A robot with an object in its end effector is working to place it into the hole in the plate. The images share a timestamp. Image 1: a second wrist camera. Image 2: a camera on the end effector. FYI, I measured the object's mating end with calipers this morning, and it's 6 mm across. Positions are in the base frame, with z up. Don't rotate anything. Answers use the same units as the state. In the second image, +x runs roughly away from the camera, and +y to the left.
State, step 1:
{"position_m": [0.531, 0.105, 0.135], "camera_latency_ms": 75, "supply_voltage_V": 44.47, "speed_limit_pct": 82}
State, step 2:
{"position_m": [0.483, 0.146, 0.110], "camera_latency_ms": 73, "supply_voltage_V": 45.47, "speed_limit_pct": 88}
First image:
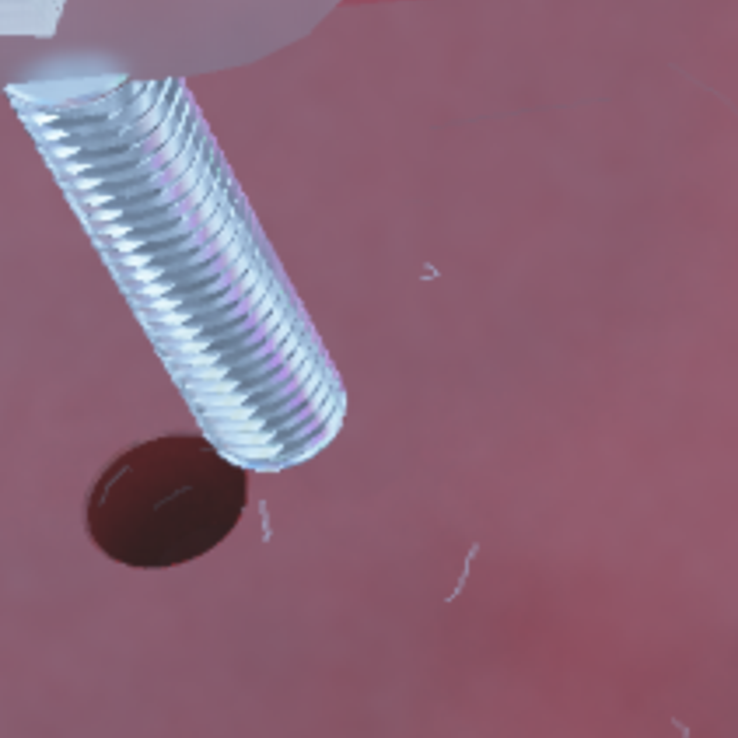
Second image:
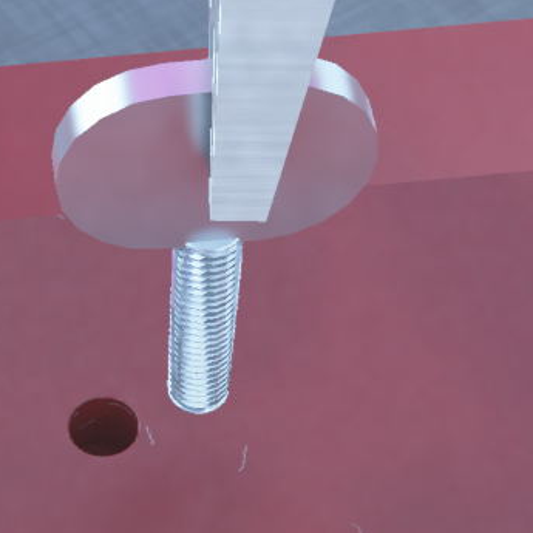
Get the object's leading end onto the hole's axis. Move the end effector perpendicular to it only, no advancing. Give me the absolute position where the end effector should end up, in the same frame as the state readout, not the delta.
[0.487, 0.155, 0.110]
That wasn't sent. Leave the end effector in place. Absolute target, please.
[0.483, 0.146, 0.110]
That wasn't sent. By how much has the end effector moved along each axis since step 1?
[-0.048, 0.041, -0.025]
